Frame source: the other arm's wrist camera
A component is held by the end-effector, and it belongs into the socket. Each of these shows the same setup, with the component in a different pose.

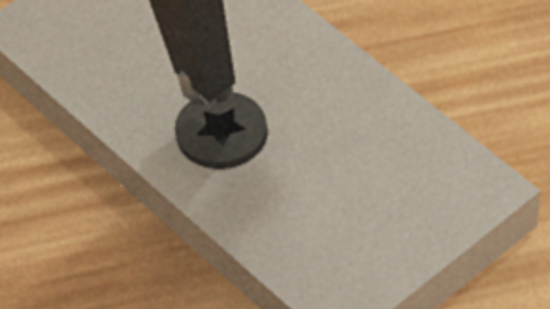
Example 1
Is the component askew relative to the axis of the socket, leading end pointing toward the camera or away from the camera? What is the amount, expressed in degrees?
3 deg away
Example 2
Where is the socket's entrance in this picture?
(220, 125)

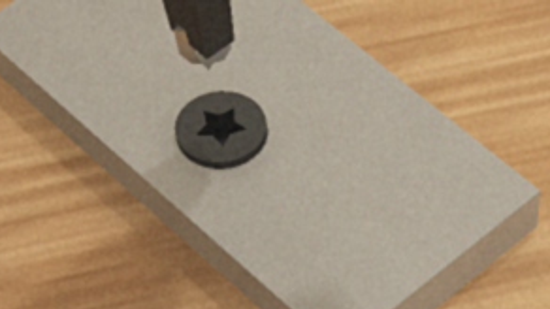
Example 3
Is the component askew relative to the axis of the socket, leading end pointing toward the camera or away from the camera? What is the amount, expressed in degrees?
0 deg
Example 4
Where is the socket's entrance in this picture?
(220, 125)

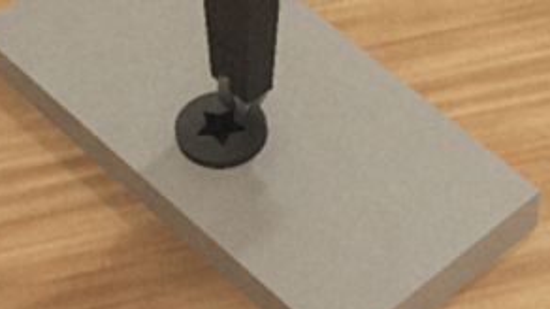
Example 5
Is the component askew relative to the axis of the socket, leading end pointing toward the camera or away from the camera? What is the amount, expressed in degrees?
2 deg toward
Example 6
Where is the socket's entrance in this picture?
(220, 125)

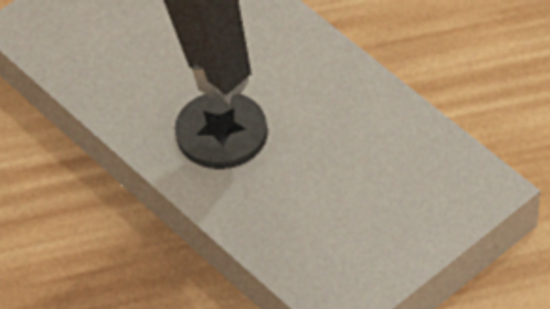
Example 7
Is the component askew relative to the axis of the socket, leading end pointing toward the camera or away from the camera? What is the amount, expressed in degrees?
3 deg away
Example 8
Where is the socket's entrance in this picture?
(220, 125)

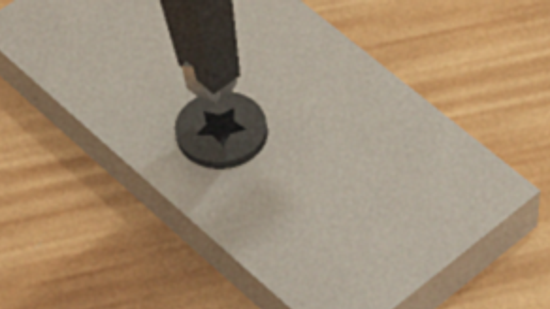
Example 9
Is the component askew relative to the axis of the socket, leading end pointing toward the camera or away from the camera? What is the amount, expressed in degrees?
0 deg
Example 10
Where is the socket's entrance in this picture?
(220, 125)

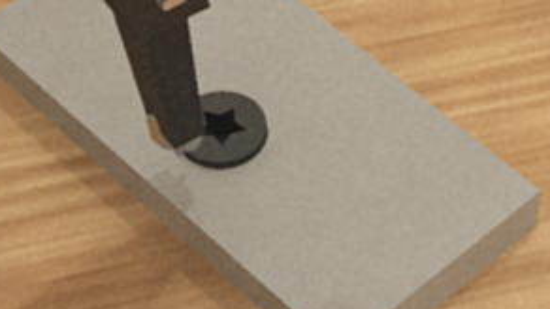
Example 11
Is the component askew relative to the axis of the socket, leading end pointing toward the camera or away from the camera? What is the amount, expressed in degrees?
0 deg
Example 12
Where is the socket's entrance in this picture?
(220, 125)
